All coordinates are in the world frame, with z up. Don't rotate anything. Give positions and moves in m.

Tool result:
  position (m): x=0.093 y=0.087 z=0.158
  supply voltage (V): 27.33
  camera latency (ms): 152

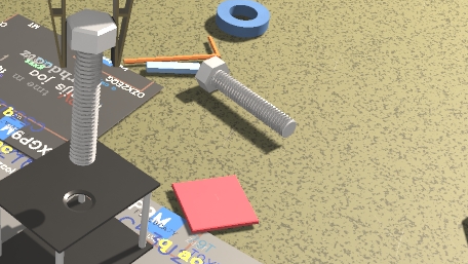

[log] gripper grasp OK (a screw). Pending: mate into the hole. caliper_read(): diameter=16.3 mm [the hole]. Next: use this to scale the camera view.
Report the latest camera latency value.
152 ms
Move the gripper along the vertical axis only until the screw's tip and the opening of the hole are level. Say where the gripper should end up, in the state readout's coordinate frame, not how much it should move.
x=0.093 y=0.087 z=0.126
